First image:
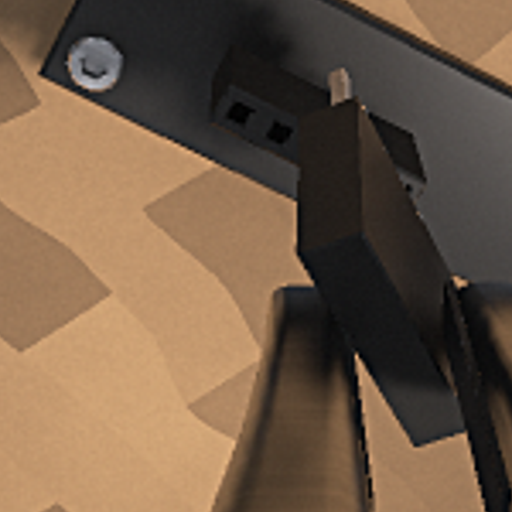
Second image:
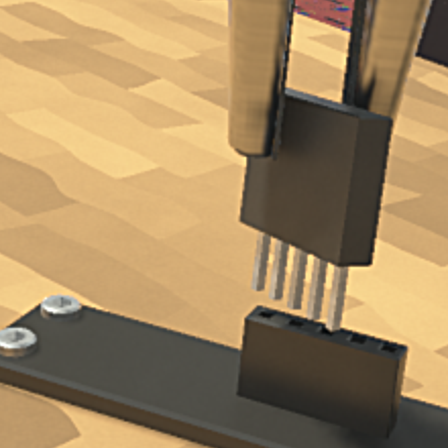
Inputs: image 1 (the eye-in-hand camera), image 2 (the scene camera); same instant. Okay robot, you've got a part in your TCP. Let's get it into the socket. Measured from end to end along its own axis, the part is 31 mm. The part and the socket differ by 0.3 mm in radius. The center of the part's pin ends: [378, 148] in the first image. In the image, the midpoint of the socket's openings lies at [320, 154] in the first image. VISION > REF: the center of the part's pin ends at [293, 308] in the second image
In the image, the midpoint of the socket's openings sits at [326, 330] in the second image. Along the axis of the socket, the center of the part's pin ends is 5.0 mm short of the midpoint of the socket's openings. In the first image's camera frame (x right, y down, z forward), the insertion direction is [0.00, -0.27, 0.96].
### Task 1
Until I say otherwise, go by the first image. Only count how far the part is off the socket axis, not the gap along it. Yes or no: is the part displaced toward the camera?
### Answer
Yes

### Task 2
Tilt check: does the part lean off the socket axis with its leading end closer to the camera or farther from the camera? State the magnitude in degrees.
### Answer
10° closer

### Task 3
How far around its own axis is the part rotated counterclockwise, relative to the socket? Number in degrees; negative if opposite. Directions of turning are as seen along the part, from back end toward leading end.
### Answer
-36

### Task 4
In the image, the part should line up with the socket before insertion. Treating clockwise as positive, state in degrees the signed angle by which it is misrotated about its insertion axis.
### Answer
+36°

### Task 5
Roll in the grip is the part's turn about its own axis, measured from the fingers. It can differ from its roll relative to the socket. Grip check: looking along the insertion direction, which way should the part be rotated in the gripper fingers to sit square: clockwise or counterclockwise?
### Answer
Clockwise

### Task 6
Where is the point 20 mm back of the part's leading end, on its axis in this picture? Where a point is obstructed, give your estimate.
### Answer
[386, 267]

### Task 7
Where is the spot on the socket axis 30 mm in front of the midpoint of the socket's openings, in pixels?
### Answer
[336, 288]

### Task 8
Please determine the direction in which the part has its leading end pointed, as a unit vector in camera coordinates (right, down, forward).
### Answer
[0.05, -0.44, 0.90]

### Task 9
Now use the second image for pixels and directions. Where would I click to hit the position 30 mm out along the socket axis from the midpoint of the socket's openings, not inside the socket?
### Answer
[350, 148]

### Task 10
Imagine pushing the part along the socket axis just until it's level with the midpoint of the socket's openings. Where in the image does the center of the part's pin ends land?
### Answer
[290, 337]

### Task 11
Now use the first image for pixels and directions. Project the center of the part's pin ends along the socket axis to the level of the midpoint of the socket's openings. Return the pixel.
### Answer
[374, 130]

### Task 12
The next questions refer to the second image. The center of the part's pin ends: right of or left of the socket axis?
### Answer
left

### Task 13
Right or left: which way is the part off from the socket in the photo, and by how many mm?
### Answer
Left, 5 mm
